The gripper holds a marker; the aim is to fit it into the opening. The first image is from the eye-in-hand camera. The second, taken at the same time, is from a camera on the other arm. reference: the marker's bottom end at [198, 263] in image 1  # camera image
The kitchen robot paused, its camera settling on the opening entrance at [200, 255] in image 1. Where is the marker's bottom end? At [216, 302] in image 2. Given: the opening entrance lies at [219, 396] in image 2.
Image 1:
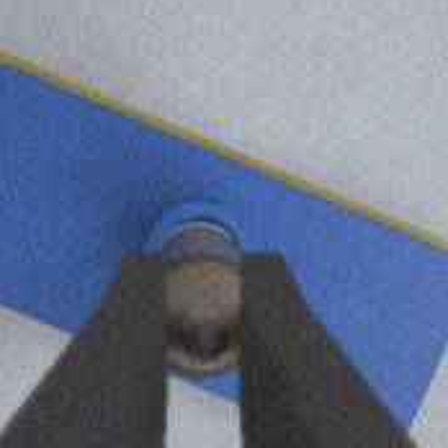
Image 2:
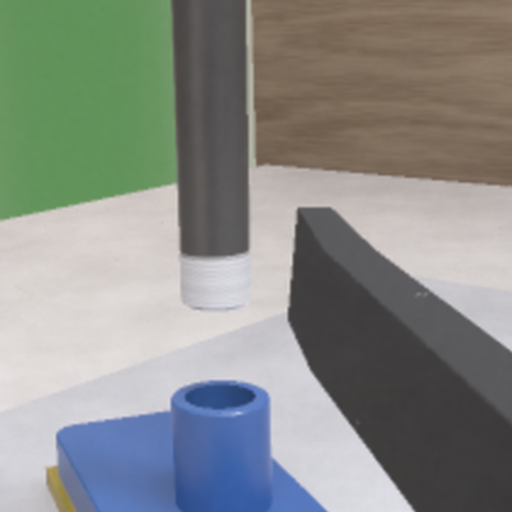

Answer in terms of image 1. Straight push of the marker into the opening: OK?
Yes. It's lined up and straight, so guide it straight in.
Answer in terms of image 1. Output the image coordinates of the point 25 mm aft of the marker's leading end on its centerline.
[199, 273]
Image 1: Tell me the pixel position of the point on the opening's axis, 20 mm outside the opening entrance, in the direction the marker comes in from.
[200, 262]
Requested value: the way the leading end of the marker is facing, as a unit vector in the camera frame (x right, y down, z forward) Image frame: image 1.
[-0.01, -0.13, 0.99]
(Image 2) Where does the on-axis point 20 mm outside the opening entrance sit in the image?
[217, 318]
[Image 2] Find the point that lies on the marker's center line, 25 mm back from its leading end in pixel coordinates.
[213, 199]
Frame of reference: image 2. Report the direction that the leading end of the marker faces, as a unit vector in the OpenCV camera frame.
[0.06, 0.97, 0.25]
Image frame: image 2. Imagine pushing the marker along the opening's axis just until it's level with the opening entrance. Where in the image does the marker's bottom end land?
[219, 396]
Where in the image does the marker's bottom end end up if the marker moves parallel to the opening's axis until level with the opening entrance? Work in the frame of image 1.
[199, 255]
